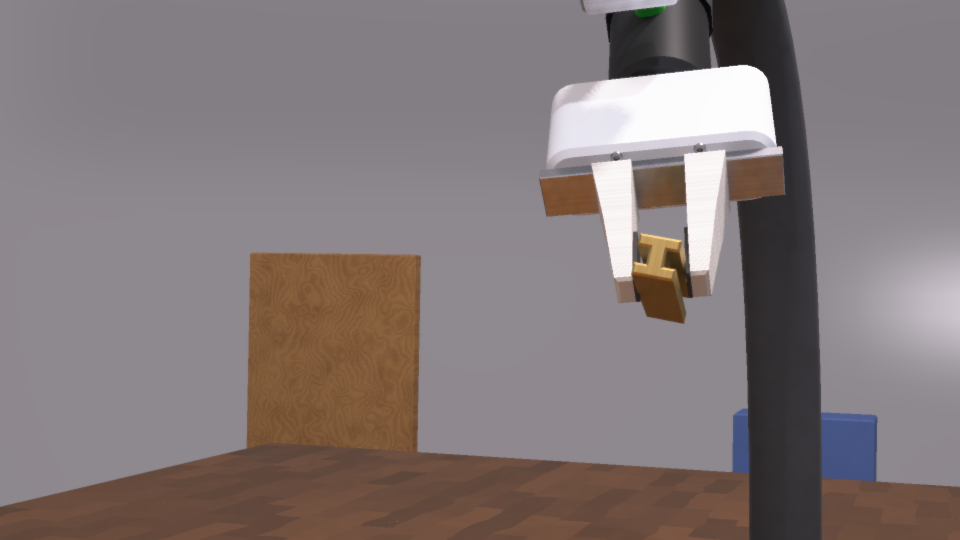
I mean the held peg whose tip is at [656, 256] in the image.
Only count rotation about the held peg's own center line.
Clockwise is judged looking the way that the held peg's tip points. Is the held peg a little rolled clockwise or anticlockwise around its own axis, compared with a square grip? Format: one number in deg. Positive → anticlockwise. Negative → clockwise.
16
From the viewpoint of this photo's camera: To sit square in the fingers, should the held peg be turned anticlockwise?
Yes
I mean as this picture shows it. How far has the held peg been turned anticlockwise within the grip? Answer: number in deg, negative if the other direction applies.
-16
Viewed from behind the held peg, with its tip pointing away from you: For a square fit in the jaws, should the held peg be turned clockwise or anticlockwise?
Clockwise
